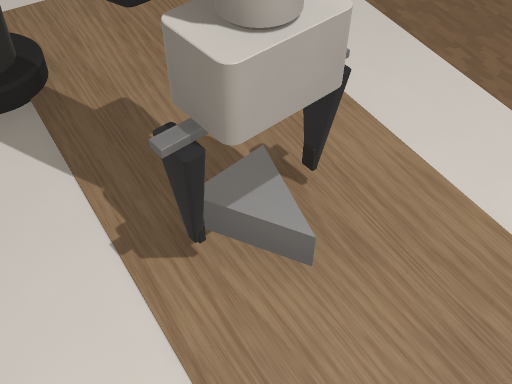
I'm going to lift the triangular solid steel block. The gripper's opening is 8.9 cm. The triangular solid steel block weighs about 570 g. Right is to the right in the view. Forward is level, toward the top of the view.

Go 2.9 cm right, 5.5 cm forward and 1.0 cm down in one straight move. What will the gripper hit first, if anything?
The triangular solid steel block
